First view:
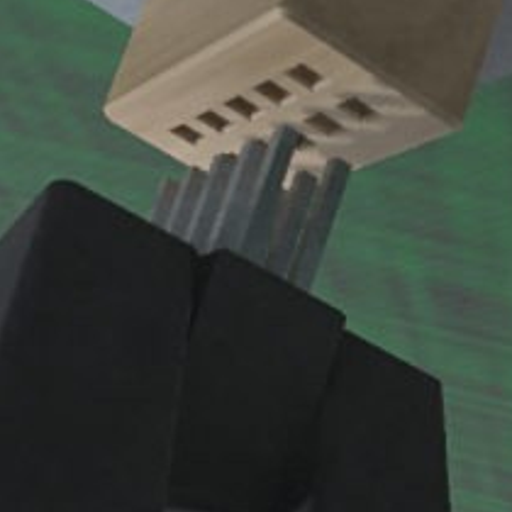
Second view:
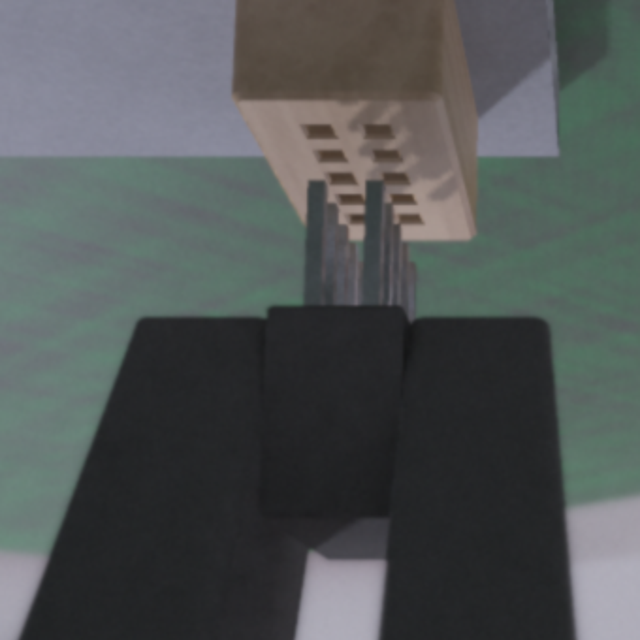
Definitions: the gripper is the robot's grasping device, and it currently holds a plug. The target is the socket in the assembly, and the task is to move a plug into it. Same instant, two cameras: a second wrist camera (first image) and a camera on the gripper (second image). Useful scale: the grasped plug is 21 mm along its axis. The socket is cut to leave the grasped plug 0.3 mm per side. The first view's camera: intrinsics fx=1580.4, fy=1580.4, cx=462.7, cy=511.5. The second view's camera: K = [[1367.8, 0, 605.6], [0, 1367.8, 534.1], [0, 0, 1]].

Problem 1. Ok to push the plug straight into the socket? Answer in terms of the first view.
Yes. It's lined up and straight, so push it straight in.
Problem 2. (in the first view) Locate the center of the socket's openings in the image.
(269, 123)
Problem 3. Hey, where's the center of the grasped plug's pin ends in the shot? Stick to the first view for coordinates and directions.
(251, 173)
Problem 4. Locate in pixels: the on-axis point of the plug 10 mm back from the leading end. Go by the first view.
(195, 329)
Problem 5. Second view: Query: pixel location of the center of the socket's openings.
(367, 178)
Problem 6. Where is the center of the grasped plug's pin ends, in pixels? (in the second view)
(366, 226)
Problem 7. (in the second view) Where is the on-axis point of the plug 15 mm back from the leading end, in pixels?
(360, 449)
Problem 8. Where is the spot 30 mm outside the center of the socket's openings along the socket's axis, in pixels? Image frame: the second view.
(354, 631)
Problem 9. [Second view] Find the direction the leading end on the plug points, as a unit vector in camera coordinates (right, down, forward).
[0.00, -0.99, 0.16]
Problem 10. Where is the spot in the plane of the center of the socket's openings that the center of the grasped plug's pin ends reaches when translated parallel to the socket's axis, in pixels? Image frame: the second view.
(368, 179)
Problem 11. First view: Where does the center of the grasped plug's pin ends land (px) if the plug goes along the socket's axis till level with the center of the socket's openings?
(269, 123)
